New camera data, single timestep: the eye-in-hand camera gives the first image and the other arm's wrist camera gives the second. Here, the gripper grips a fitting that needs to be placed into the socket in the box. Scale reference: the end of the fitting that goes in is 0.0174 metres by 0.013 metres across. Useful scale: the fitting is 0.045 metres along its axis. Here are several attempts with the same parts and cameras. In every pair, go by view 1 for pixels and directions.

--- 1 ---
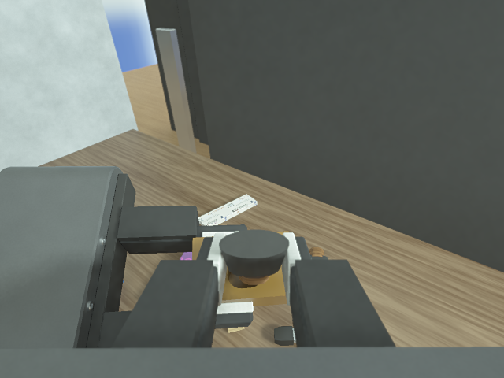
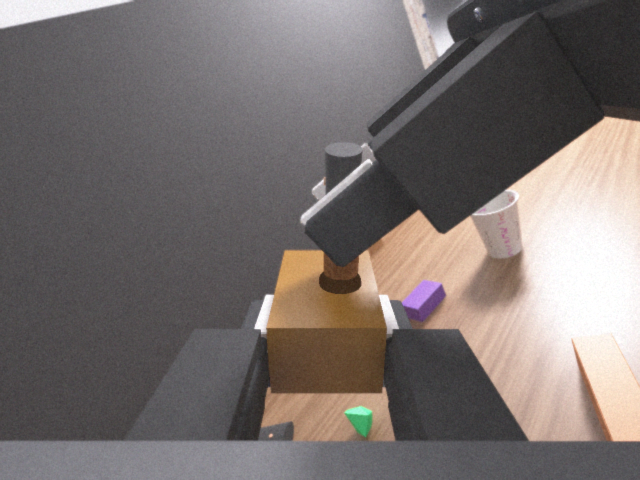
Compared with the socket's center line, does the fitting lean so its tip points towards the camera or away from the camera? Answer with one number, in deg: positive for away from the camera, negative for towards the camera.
0.4

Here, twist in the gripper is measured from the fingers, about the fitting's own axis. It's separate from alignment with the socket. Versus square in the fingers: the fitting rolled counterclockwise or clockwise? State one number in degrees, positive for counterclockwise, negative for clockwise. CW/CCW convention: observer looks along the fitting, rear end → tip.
1.0

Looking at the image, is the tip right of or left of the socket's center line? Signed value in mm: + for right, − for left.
4.7

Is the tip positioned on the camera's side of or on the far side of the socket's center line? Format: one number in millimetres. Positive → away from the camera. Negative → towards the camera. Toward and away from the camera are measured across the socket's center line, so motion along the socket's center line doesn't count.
-0.5

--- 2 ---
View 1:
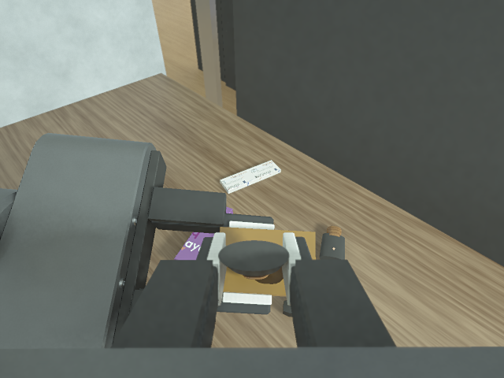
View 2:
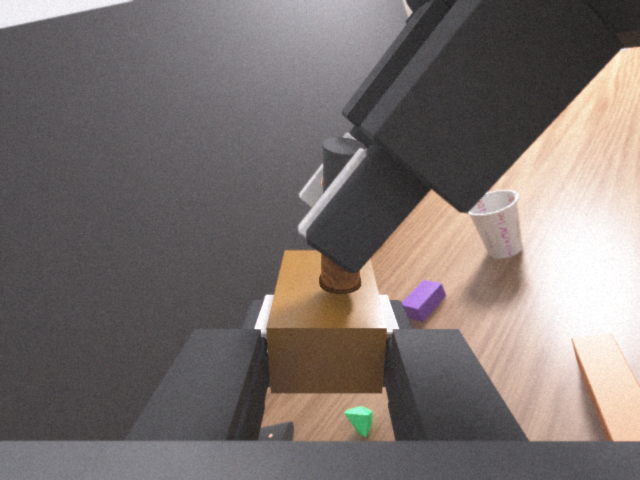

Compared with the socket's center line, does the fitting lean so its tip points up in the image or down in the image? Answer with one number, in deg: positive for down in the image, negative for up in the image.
-0.5

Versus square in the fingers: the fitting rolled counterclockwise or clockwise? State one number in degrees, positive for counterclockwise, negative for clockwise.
0.1

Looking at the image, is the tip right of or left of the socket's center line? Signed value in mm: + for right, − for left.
-7.2

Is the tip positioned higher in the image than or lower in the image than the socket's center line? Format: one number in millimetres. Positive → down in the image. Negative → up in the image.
-0.8

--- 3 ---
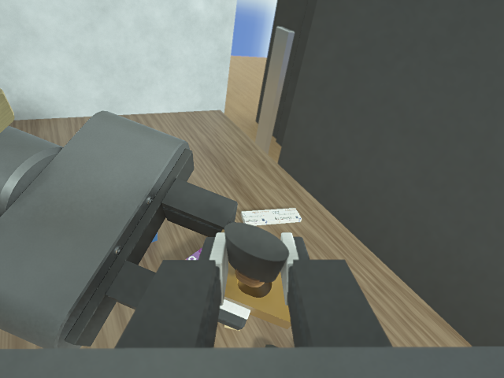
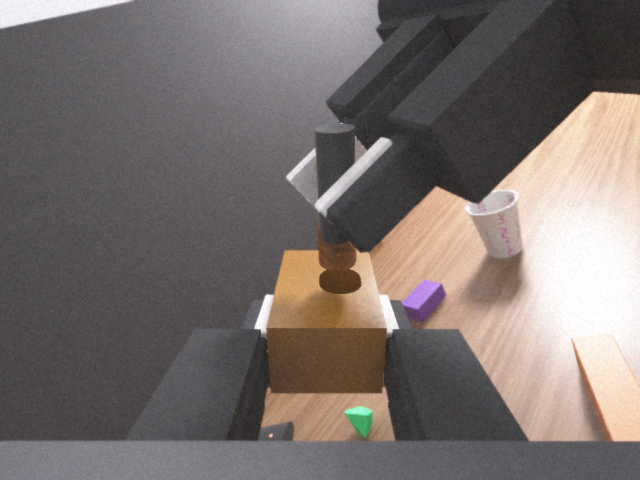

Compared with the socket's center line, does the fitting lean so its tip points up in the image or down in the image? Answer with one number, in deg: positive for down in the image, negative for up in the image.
1.2

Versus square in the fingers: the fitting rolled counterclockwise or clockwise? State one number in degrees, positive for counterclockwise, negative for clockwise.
-25.0

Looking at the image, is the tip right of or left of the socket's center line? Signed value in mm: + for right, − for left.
-2.3

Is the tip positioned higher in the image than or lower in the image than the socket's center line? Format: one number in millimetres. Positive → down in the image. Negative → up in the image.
-1.9

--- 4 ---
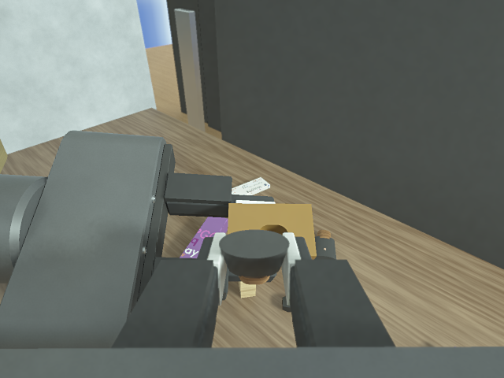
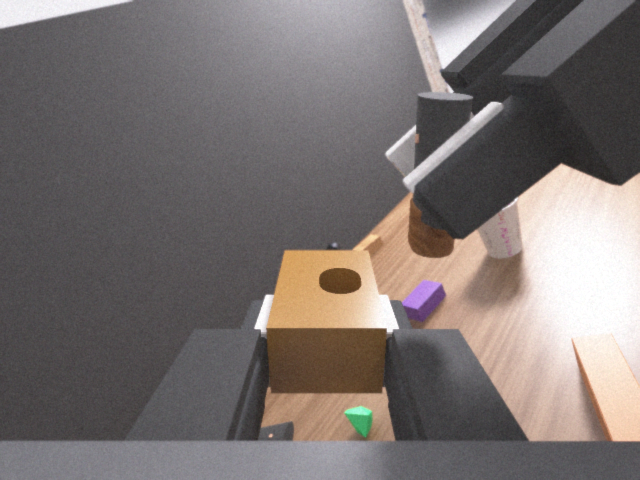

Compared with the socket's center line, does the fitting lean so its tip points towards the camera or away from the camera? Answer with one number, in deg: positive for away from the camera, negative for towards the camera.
-1.4

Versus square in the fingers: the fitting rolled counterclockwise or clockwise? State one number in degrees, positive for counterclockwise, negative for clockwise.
0.0

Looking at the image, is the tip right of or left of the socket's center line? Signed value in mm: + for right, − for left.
-7.0

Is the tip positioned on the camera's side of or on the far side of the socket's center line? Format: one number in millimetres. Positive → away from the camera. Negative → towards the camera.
-29.8
